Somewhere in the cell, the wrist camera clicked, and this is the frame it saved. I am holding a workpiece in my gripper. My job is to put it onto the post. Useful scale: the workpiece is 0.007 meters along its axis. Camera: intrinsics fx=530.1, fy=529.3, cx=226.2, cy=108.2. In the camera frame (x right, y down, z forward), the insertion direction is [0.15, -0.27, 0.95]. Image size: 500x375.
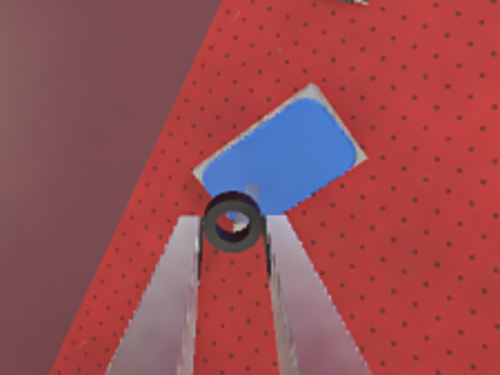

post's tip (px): (242, 231)
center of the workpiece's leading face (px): (232, 216)
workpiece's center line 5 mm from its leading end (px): (232, 224)
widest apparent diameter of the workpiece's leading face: 57 px
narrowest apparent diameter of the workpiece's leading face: 51 px
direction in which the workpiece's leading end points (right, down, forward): [0.00, -0.30, 0.95]
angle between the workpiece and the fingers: 0°
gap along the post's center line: 14.3 mm
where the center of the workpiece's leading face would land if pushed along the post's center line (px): (238, 197)
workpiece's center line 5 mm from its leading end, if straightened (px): (230, 223)
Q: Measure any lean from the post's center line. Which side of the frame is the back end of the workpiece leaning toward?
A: Right
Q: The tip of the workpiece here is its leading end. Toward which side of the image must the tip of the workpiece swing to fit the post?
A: Right
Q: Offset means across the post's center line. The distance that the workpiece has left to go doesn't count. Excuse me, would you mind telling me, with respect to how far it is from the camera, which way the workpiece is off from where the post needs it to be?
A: Too near the camera
